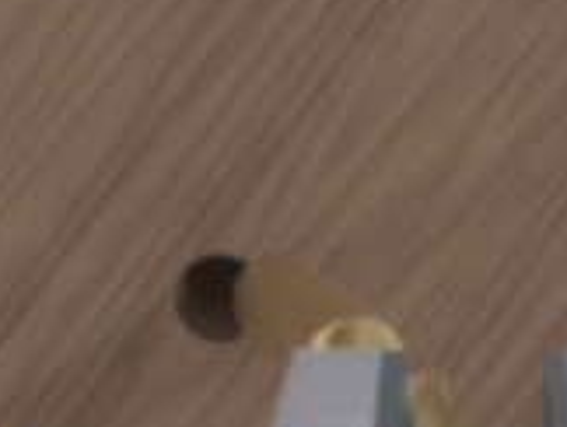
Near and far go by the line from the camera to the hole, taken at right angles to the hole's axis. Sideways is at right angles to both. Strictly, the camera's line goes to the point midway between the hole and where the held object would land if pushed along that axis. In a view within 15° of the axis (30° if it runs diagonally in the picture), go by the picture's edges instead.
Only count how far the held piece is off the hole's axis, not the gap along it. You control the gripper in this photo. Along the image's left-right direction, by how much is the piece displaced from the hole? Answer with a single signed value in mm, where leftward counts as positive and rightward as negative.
-6.8 mm
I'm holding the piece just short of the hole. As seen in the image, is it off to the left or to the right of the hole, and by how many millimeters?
To the right, 6.8 mm
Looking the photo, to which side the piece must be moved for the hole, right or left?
Left
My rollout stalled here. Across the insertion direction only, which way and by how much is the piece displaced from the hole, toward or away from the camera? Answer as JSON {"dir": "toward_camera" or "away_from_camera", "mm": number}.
{"dir": "toward_camera", "mm": 5.3}
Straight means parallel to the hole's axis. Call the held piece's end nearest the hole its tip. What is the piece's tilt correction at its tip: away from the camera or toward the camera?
The tip needs 10.1° toward the camera.
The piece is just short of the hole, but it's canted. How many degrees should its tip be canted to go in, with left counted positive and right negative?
-16.1°
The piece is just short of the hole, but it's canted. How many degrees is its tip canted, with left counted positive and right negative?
+16.1°
